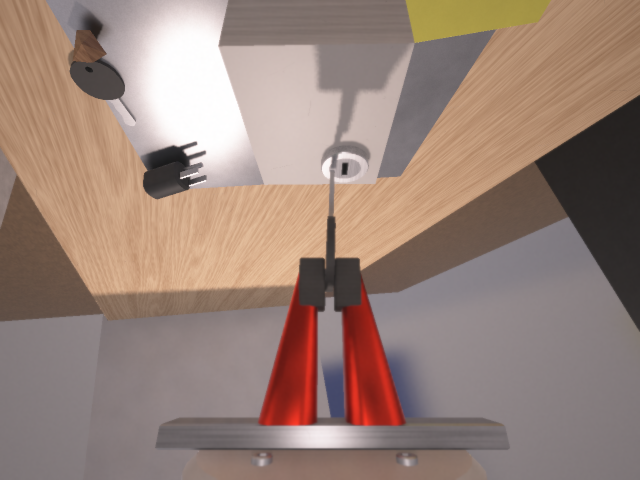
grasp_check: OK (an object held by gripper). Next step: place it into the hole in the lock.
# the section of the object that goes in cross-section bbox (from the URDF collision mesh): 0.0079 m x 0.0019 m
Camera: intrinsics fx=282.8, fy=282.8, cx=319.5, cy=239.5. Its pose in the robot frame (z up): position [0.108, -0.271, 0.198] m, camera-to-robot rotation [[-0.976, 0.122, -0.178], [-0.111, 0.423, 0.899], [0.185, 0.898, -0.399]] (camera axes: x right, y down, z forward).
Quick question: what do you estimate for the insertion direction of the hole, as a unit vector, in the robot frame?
[-0.18, -0.02, -0.98]
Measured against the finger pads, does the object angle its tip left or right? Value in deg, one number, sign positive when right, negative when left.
2
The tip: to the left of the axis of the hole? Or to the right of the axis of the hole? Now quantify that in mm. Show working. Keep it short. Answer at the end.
Tip at (332, 171), hole at (344, 169)
Gap along the axis ≈ 1.8 mm
Pushed straight in, it lands at (332, 168)
Its miss has a component of 12.6 px left
Scale that way ≈ 2.31 px/mm
Offset = 12.6 / 2.31 = 5.5 mm
=> 5.5 mm left
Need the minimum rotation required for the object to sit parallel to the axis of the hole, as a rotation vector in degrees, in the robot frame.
[0, -2, 0]
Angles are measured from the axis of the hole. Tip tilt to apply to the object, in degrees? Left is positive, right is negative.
+2°
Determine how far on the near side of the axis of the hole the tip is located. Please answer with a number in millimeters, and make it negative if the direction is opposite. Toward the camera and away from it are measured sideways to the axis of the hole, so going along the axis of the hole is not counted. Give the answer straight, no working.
0.8
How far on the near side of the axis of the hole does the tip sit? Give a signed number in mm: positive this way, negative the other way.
0.8
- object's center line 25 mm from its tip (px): (330, 223)
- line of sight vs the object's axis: 53°
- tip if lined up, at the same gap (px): (344, 172)
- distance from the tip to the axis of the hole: 5.5 mm
